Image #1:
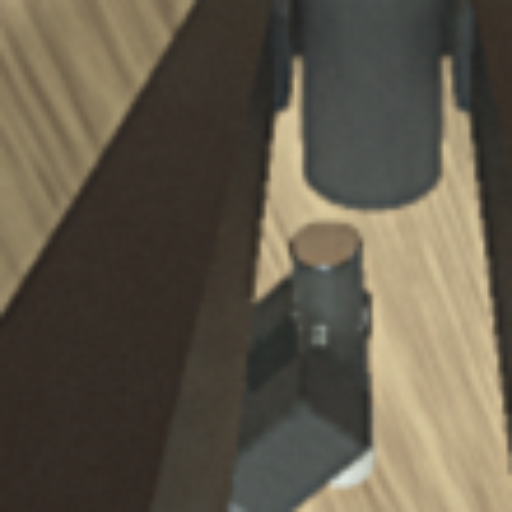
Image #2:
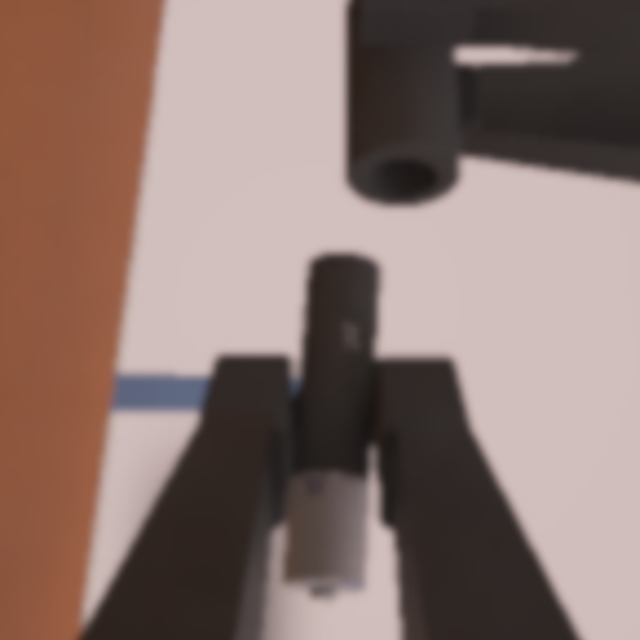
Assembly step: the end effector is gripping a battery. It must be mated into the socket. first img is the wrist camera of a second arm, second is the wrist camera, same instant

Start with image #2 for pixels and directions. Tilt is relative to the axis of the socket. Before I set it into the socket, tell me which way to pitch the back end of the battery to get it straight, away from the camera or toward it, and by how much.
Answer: Toward the camera by 3°
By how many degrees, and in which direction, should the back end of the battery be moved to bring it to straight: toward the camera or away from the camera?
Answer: 3°, toward the camera
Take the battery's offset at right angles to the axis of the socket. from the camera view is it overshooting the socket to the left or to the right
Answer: to the left
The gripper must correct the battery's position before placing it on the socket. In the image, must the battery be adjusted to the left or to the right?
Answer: To the right
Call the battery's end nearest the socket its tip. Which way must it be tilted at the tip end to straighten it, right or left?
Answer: left
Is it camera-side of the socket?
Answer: Yes.
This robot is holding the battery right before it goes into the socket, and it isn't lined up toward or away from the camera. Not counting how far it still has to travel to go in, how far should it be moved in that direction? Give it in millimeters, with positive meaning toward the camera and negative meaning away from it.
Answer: -7.1 mm
